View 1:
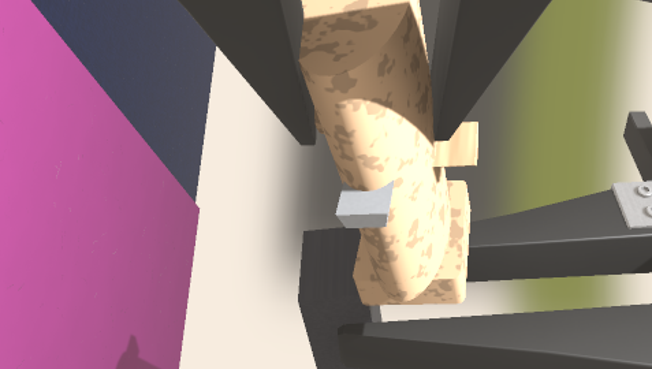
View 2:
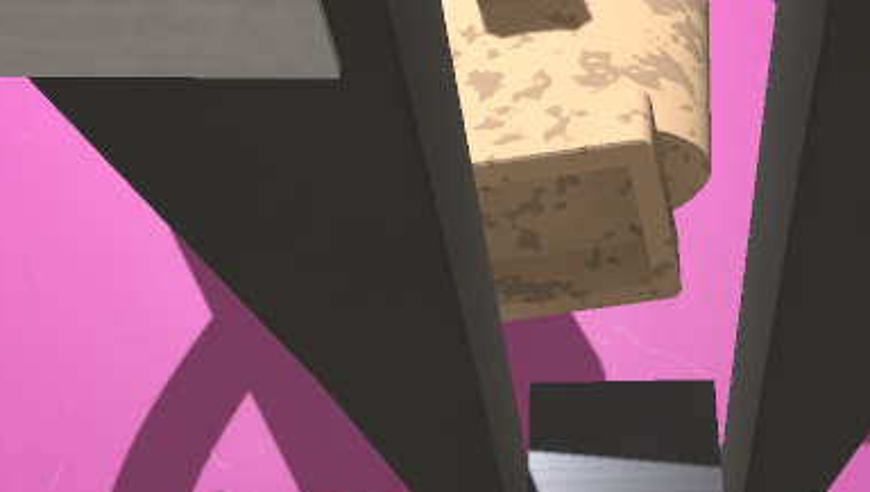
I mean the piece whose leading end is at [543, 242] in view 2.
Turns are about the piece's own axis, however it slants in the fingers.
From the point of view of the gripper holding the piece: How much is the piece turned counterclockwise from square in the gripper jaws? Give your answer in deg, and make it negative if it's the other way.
-10
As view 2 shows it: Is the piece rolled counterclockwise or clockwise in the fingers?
Counterclockwise
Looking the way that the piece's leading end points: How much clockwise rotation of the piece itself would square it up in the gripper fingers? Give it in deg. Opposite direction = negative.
-10
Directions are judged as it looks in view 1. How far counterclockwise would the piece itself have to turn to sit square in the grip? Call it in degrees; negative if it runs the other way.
10
